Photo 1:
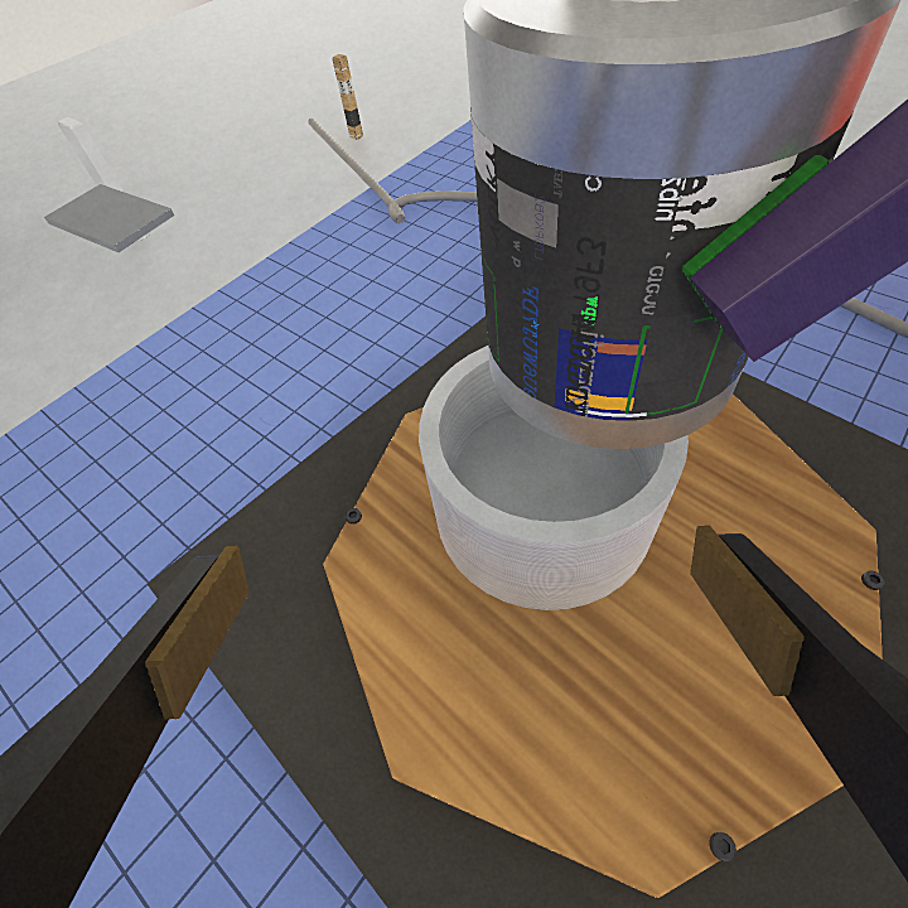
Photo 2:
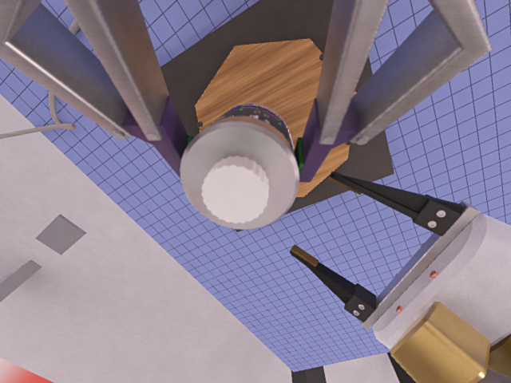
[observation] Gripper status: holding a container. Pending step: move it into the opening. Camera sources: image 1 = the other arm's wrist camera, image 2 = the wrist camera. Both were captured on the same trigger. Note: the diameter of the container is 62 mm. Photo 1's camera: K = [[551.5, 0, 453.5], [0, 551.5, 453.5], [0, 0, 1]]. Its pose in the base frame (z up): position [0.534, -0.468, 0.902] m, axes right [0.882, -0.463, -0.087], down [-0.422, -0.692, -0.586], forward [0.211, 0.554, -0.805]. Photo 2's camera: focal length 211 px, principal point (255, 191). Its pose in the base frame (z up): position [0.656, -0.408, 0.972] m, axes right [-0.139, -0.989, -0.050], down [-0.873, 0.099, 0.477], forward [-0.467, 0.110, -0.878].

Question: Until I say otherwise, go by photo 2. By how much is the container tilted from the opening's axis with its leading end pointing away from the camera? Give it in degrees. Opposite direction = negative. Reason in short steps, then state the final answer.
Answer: If it were straight, the container would be seen about 16° from end-on
It's seen about 17° from end-on
Its back end leans 17 - 16 = 1° further from the camera, so its leading end points nearer to the camera
Final answer: -1
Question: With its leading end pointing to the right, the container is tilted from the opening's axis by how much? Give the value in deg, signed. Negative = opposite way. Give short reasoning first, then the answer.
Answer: Leading end at (252, 141)
50 mm back along its center line: (245, 163)
If it were straight, that would be at (247, 163)
The difference has a component of 1.9 px to the left
At about 1.58 px/mm, that's 1.9 / 1.58 = 1.2 mm
Its back end leans asin(1.2 / 50) = 1° that way, so its leading end points to the right
Final answer: +1
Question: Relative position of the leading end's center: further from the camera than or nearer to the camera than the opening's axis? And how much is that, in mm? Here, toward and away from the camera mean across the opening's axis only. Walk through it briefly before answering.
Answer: Photo 2: leading end at (252, 141), opening at (254, 153)
Photo 1: leading end at (607, 360), opening at (549, 423)
Let g be the gap along the axis, d the offset away from photo 2's camera, and s the offset to the right in photo 2
s ≈ -3.8 mm
In photo 2 it looks -9.2 mm out along the axis: 0.32 g + 0.95 d + 0.03 s = -9.2
In photo 1 it looks 17.7 mm out along the axis: 0.63 g - 0.24 d - 0.74 s = 17.7
Solving: g = 17.7 mm, d = -15.5 mm
Final answer: nearer, 15.5 mm
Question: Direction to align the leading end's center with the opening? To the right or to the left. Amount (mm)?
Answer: right, 3.8 mm
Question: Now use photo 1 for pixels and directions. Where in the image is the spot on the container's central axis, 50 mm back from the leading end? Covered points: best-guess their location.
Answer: (638, 166)
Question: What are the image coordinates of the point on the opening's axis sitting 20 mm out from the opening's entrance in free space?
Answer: (553, 374)
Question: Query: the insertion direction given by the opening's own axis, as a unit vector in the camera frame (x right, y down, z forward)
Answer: [0.09, 0.59, 0.81]
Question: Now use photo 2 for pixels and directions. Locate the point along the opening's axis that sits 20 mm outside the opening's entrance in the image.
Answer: (252, 160)
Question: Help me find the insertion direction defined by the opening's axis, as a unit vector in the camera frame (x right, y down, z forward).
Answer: [0.05, -0.48, 0.88]
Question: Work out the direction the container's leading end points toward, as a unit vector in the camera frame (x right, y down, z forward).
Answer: [0.08, -0.48, 0.87]
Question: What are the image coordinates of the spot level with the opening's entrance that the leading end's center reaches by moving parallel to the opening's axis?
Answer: (253, 136)
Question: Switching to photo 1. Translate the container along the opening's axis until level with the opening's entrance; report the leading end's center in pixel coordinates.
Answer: (599, 404)
